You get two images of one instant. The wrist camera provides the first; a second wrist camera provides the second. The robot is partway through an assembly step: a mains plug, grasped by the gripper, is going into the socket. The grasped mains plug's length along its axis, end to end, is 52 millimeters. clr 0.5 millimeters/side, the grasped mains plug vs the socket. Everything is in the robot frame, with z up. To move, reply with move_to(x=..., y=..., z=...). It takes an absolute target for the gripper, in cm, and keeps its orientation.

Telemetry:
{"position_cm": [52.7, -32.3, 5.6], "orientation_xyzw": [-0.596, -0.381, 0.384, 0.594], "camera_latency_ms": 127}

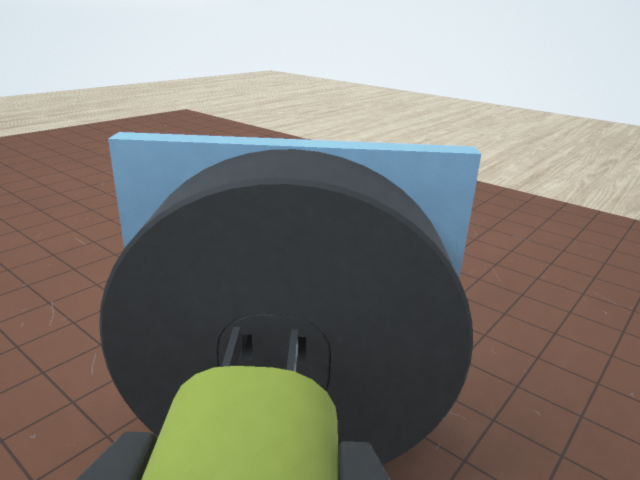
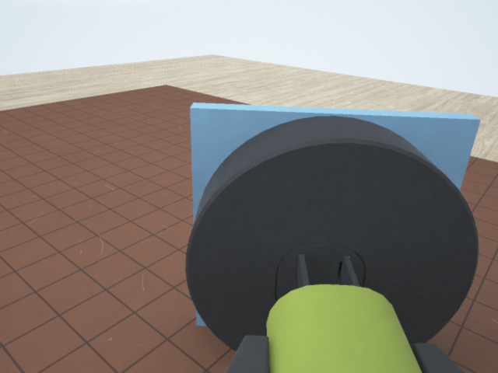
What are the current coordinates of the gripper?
[52.7, -32.3, 5.6]
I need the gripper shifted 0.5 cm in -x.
move_to(x=52.2, y=-32.3, z=5.6)
